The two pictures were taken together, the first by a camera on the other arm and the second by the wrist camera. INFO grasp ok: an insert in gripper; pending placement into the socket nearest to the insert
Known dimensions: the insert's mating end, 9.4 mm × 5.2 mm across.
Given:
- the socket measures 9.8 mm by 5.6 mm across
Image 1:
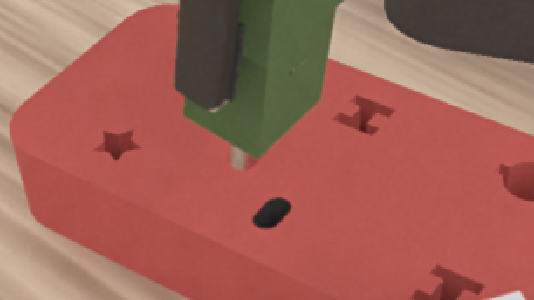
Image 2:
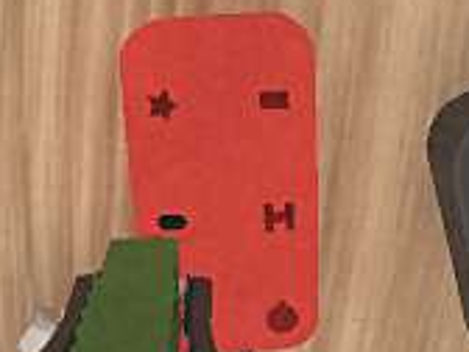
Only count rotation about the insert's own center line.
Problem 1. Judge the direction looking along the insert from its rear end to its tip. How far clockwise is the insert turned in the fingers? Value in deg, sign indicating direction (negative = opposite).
-1

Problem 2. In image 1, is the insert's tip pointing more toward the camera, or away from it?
Away
